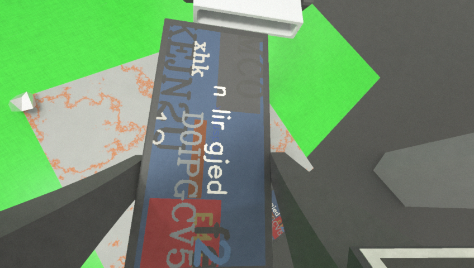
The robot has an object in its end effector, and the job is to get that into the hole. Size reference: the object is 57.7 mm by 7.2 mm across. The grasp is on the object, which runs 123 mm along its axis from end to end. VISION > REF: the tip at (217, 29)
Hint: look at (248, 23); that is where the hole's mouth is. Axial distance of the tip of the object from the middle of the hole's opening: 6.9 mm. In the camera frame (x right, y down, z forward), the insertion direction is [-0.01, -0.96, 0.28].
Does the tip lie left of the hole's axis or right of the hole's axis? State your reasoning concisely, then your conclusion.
Tip at (217, 29), hole at (248, 23)
Gap along the axis ≈ 6.9 mm
Pushed straight in, it lands at (218, 19)
Its miss has a component of 30.3 px left
Scale that way ≈ 1.7 px/mm
Offset = 30.3 / 1.7 = 17.8 mm
=> Left
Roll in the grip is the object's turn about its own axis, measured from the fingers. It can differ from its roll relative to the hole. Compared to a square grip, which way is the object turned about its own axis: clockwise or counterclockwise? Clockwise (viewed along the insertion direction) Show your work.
Across its tip, its midline runs from (167, 21) to (264, 36)
Square in the fingers, that would run from (170, 29) to (266, 29)
So it's rolled about 12° clockwise
=> Clockwise
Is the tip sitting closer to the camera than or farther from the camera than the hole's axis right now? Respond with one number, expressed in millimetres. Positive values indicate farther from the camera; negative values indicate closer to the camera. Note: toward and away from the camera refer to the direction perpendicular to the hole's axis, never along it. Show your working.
Tip at (217, 29), hole at (248, 23)
Gap along the axis ≈ 6.9 mm
Pushed straight in, it lands at (218, 19)
Its miss has a component of 4.0 px closer to the camera
Scale that way ≈ 1.36 px/mm
Offset = 4.0 / 1.36 = 2.9 mm
=> -2.9
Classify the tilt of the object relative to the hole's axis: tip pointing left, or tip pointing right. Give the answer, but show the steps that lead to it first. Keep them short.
Tip at (217, 29)
50 mm back along its center line: (212, 110)
If it were straight, that would be at (216, 110)
The difference has a component of 3.9 px left
At about 2.0 px/mm, that's 3.9 / 2.0 = 2.0 mm
Its back end leans asin(2.0 / 50) = 2° that way, so its tip points right
=> Right
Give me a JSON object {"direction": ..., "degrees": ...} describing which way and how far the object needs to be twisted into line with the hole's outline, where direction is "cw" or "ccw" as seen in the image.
{"direction": "cw", "degrees": 2}
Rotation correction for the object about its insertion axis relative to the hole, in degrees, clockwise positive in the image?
+2
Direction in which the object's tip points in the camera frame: [0.03, -0.96, 0.29]
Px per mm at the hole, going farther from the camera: 1.3
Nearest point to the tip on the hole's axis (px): (248, 33)
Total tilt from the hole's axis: 2°
